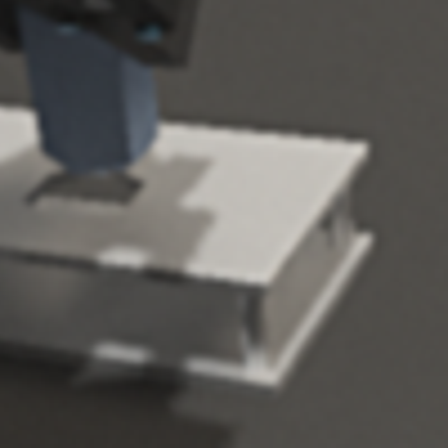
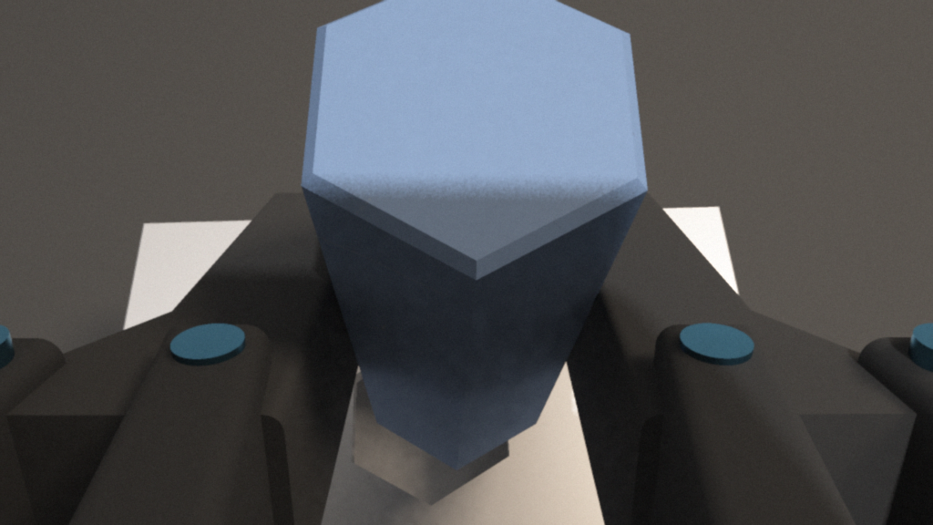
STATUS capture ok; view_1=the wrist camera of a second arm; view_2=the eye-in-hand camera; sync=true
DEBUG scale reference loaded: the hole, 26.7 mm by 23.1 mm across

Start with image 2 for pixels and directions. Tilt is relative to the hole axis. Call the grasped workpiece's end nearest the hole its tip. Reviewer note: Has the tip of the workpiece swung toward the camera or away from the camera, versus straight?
The tip has swung 4.2° away from the camera.
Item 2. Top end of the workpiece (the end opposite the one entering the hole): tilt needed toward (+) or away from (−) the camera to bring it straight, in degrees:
-4.2°
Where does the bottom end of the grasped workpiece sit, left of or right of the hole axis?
Right
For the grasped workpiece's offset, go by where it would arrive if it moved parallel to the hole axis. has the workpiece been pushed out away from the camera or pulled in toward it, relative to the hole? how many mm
pushed out away from the camera, 1.4 mm
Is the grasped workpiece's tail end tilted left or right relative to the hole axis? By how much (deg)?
Right, 1.2°
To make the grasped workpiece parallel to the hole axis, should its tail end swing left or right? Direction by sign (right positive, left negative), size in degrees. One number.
-1.2
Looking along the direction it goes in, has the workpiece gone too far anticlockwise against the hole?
No
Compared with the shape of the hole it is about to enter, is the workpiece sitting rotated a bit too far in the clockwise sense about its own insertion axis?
Yes
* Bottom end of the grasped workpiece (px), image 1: (100, 148)
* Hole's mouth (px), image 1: (84, 191)
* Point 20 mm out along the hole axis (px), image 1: (73, 104)
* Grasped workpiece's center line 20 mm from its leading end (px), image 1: (88, 61)
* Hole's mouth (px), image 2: (429, 414)
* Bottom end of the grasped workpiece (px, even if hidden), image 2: (456, 380)
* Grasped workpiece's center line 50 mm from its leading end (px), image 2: (468, 211)
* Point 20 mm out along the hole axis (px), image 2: (424, 366)
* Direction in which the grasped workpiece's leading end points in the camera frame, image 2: [-0.03, 0.42, 0.91]
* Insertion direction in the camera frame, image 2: [0.00, 0.49, 0.87]
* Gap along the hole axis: 9.9 mm
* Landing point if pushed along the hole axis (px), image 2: (457, 402)
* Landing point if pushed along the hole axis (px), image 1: (105, 190)
